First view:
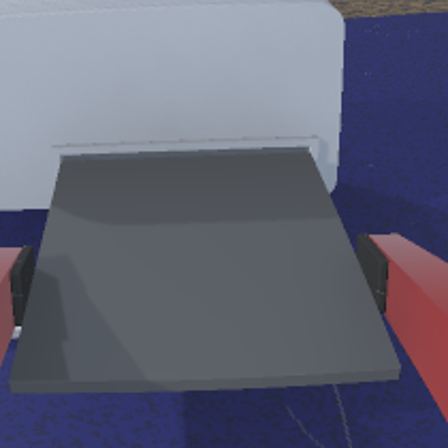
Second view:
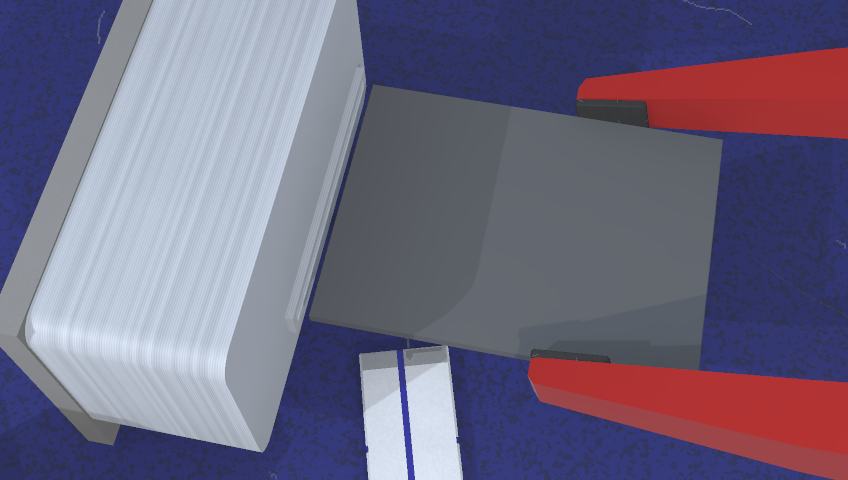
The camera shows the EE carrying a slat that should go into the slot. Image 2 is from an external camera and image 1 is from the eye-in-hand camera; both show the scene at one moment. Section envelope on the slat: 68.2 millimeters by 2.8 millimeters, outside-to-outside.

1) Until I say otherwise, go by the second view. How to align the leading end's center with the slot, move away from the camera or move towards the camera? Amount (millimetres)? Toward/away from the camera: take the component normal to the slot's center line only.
0.0 mm
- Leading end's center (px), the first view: [186, 161]
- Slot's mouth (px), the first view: [186, 157]
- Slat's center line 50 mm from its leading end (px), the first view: [196, 257]
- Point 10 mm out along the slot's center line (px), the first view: [187, 172]
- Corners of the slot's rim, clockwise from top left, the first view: [60, 156], [309, 147], [309, 158], [61, 167]
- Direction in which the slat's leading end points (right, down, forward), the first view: [0.06, -0.44, 0.90]
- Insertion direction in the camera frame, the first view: [0.06, -0.44, 0.89]
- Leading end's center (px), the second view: [342, 196]
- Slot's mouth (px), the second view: [332, 194]
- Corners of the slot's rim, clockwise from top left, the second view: [362, 81], [363, 88], [298, 319], [296, 314]
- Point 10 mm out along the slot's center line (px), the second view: [370, 201]
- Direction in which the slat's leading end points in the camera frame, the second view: [-0.98, -0.17, 0.12]
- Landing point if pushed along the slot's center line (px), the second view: [332, 194]
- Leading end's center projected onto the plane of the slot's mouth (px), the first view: [186, 157]
